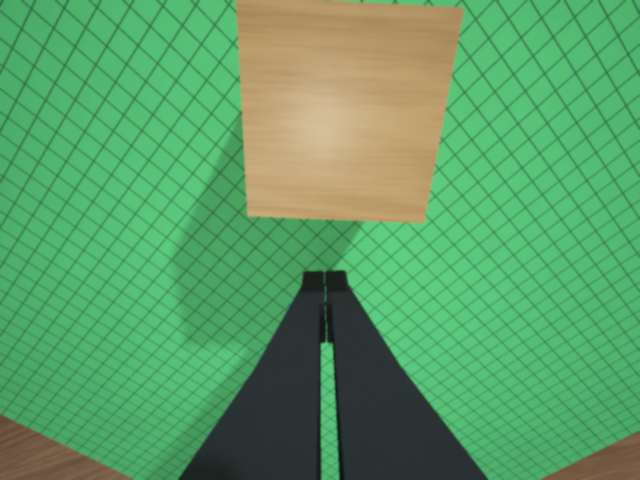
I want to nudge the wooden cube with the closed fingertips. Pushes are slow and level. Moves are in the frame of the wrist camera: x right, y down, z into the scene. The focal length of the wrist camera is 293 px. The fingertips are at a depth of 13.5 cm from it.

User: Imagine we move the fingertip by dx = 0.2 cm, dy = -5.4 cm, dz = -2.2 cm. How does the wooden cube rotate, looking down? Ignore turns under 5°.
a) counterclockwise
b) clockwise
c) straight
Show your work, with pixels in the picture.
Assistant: The push goes from (325, 289) to (332, 158).
In the picture, it goes mostly up.
The center of mass is at (337, 123).
The push's line passes through the center of mass.
Pushing up, through the center of mass, slides it with almost no turn.
Answer: c

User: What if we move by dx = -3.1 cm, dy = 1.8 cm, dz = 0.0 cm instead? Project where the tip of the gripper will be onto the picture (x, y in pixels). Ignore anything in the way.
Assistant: (258, 327)

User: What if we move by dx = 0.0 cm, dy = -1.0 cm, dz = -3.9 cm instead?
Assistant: (327, 279)

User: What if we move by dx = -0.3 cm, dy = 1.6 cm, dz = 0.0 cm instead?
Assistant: (317, 323)
